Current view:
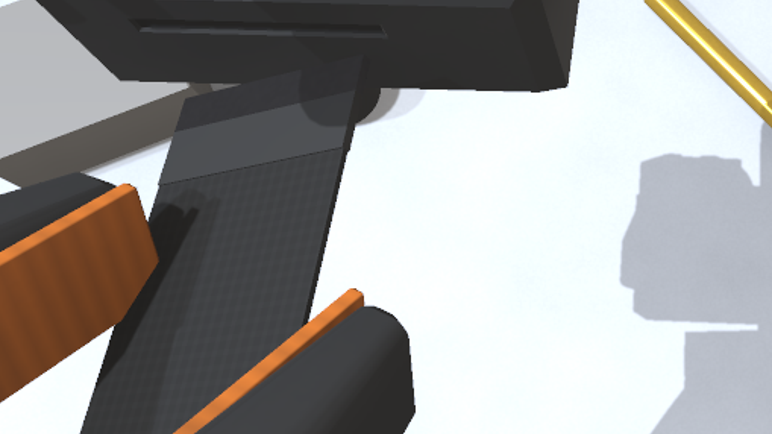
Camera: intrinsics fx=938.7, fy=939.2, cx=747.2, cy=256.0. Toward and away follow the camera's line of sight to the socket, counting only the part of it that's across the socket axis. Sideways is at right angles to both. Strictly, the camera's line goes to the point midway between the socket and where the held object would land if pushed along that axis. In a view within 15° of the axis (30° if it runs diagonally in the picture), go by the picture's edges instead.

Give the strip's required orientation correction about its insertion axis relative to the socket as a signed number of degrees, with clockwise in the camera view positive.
21°

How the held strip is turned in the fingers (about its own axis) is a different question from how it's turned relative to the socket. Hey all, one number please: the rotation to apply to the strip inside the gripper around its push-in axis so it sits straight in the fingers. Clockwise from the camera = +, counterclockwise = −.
19°

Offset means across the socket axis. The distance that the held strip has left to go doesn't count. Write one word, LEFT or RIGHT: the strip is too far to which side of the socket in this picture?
RIGHT

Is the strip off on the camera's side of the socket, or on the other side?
the other side

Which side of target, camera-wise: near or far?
Far.
